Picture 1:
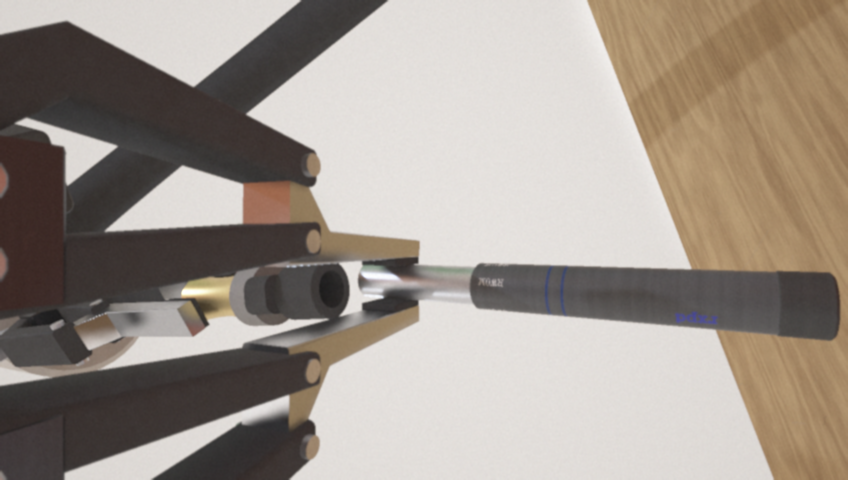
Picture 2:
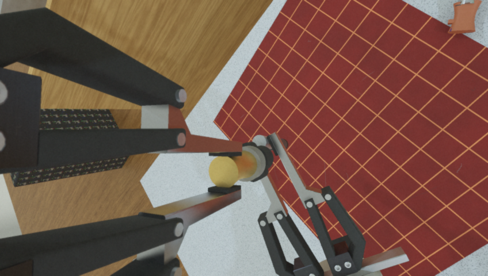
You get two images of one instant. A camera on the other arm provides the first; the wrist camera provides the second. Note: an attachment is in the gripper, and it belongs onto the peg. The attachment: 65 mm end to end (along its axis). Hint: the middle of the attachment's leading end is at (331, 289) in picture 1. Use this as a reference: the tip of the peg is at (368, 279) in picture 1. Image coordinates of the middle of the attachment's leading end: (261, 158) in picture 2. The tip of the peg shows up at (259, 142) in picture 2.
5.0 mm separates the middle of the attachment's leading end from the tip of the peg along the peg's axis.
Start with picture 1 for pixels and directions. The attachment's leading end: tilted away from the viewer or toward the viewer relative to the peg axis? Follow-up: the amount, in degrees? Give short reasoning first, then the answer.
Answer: Leading end at (331, 289)
50 mm back along its center line: (227, 296)
If it were straight, that would be at (231, 281)
The difference has a component of 2.8 px toward the viewer
At about 2.35 px/mm, that's 2.8 / 2.35 = 1.2 mm
Its back end leans asin(1.2 / 50) = 1° that way, so its leading end points away from the viewer
=> away, 1°
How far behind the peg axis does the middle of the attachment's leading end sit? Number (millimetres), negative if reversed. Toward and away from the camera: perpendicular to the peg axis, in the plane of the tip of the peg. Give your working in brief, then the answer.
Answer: Picture 1: leading end at (331, 289), peg at (368, 279)
Picture 2: leading end at (261, 158), peg at (259, 142)
Let g be the gap along the axis, d the offset away from picture 1's camera, and s the offset downward in picture 1
s ≈ 3.9 mm
In picture 1 it looks 11.2 mm out along the axis: 0.78 g - 0.62 d + 0.01 s = 11.2
In picture 2 it looks 11.6 mm across the axis (down is positive): -0.79 d + 0.62 s = 11.6
Solving: g = 5.1 mm, d = -11.6 mm
=> -11.6
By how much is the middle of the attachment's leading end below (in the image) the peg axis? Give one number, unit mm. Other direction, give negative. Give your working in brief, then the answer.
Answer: Leading end at (331, 289), peg at (368, 279)
Gap along the axis ≈ 5.0 mm
Pushed straight on, it lands at (343, 289)
Its miss has a component of 12.2 px toward the bottom of the picture
Scale that way ≈ 3.12 px/mm
Offset = 12.2 / 3.12 = 3.9 mm
=> 3.9
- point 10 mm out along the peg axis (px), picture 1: (345, 277)
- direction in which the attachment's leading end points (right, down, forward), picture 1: [0.87, -0.11, -0.49]
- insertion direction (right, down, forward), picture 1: [0.85, 0.00, -0.53]
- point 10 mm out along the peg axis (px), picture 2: (256, 141)
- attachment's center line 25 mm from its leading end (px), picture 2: (249, 162)
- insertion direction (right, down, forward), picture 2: [0.29, 0.04, 0.96]
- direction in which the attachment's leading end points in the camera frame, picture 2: [0.37, -0.04, 0.93]
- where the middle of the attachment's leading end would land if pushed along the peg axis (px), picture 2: (262, 157)
